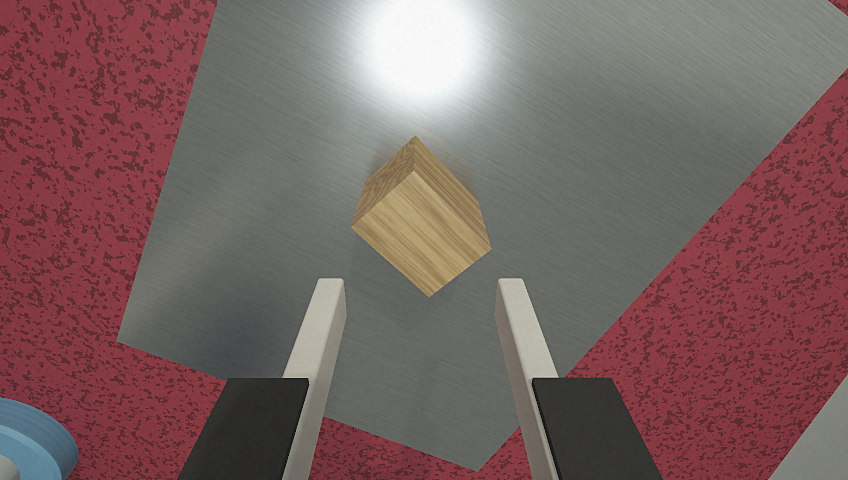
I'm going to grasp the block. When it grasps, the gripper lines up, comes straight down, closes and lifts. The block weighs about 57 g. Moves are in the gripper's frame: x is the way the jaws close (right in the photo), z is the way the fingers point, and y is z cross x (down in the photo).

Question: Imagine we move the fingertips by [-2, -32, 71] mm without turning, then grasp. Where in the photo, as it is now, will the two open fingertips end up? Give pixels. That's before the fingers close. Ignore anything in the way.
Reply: [358, 144] and [472, 144]

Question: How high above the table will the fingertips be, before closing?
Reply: 28 mm

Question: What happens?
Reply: It slips out as the fingers close.

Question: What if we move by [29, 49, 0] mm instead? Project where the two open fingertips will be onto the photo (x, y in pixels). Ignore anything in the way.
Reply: [430, 403] and [560, 403]

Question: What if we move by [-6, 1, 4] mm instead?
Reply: [329, 292] and [475, 292]

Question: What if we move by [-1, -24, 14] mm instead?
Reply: [344, 213] and [493, 213]

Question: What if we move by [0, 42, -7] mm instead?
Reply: [351, 404] and [489, 404]

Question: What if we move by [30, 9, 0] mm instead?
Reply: [434, 318] and [580, 318]

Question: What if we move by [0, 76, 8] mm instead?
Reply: [361, 434] and [479, 433]
